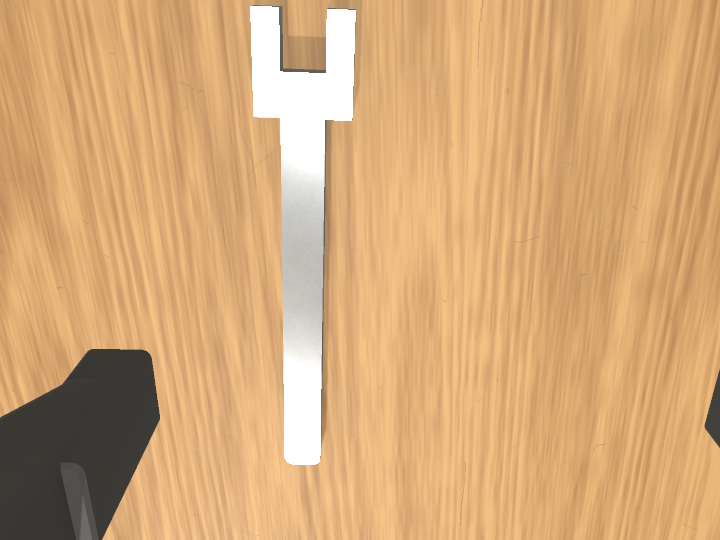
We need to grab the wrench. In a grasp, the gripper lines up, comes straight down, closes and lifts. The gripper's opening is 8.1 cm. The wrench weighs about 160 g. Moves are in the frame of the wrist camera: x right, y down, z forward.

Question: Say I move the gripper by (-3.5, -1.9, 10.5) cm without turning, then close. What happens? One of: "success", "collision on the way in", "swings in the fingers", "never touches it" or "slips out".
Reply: never touches it

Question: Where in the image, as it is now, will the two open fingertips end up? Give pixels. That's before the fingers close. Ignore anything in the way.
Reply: (150, 265) and (413, 268)

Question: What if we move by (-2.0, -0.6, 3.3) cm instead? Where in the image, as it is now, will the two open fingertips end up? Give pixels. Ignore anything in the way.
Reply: (110, 325) and (520, 330)

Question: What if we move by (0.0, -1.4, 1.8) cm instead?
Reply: (189, 286) and (654, 292)

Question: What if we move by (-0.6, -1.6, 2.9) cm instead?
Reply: (172, 277) and (597, 282)
